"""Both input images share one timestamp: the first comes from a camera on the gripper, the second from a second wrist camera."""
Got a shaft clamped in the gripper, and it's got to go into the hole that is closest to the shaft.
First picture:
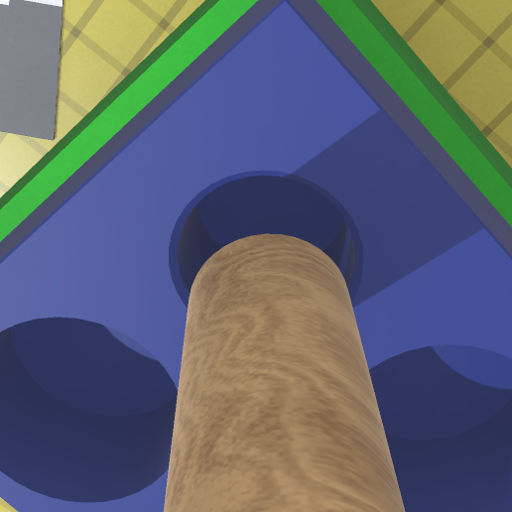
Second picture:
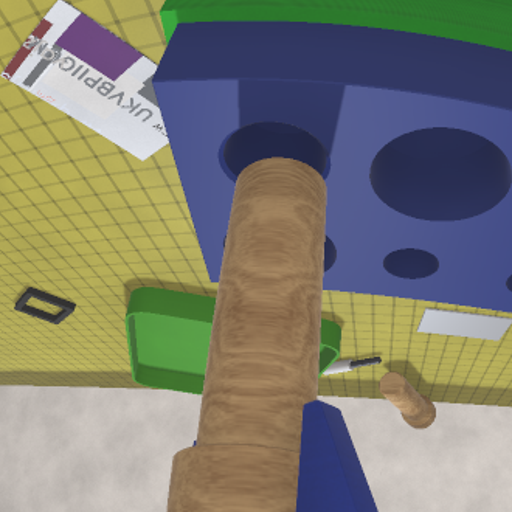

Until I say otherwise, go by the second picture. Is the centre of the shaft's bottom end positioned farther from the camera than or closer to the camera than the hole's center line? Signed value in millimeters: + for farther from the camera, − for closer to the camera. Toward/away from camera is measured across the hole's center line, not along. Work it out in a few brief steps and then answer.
The second picture: leading end at (281, 186), hole at (274, 161)
The first picture: leading end at (268, 303), hole at (265, 262)
Let g be the gap along the axis, d the offset away from the second picture's camera, and s the offset to the right in the second picture
s ≈ 3.1 mm
In the second picture it looks 6.6 mm out along the axis: 0.73 g + 0.68 d - 0.01 s = 6.6
In the first picture it looks 1.3 mm across the axis (right is positive): -0.76 d + 0.65 s = 1.3
Solving: g = 8.2 mm, d = 0.9 mm
Final answer: +0.9
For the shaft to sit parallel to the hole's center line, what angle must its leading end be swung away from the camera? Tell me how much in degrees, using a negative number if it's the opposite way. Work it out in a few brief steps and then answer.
If it were straight, the shaft would be seen about 50° from end-on
It's seen about 45° from end-on
Its back end leans 50 - 45 = 5° closer to the camera, so its leading end points farther from the camera
Final answer: -5
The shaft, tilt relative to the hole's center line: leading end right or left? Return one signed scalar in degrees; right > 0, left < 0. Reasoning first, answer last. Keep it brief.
Leading end at (281, 186)
50 mm back along its center line: (265, 340)
If it were straight, that would be at (259, 346)
The difference has a component of 5.0 px right
At about 4.25 px/mm, that's 5.0 / 4.25 = 1.2 mm
Its back end leans asin(1.2 / 50) = 1° that way, so its leading end points left
Final answer: -1
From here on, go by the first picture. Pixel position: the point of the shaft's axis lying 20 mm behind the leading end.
(273, 370)
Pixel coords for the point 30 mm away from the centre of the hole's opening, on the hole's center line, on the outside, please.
(254, 360)
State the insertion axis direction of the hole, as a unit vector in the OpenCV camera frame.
[0.08, -0.42, 0.90]
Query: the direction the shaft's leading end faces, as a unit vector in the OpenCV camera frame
[0.00, -0.40, 0.92]
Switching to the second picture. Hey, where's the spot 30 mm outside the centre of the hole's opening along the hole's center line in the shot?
(260, 244)
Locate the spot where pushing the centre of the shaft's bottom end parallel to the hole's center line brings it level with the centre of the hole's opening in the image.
(284, 165)
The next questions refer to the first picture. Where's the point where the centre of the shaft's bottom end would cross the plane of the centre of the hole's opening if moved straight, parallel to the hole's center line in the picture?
(271, 279)
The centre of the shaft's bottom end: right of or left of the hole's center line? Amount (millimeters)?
1.3 mm right
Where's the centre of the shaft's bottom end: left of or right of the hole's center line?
Right
